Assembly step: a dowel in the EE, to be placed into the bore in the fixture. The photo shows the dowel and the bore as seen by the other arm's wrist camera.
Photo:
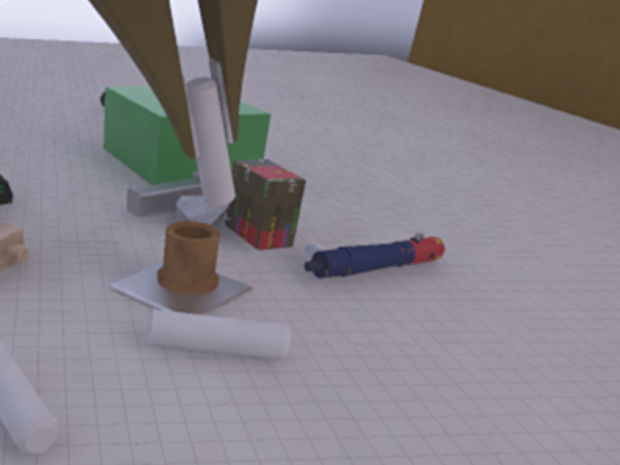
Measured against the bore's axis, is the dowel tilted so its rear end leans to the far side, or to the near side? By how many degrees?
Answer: 10 degrees to the near side

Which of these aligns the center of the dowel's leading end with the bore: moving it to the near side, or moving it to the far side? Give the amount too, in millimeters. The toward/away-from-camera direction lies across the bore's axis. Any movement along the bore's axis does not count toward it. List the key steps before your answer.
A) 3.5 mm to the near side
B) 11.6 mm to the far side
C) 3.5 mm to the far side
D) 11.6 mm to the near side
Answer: Bottom at (220, 202), bore at (193, 230)
Gap along the axis ≈ 8.3 mm
Pushed straight in, it lands at (217, 222)
Its miss has a component of 10.4 px to the far side
Scale that way ≈ 0.9 px/mm
Offset = 10.4 / 0.9 = 11.6 mm
Final answer: D

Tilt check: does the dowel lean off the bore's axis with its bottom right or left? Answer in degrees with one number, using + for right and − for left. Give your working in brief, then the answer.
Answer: Bottom at (220, 202)
30 mm back along its center line: (206, 129)
If it were straight, that would be at (230, 123)
The difference has a component of 23.3 px left
At about 2.75 px/mm, that's 23.3 / 2.75 = 8.5 mm
Its rear end leans asin(8.5 / 30) = 16° that way, so its bottom points right
Final answer: 16

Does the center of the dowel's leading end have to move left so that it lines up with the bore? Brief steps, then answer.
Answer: Bottom at (220, 202), bore at (193, 230)
Gap along the axis ≈ 8.3 mm
Pushed straight in, it lands at (217, 222)
Its miss has a component of 23.4 px right
Scale that way ≈ 2.57 px/mm
Offset = 23.4 / 2.57 = 9.1 mm
Final answer: Yes

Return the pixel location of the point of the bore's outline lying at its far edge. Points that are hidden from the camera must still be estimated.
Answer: (194, 223)
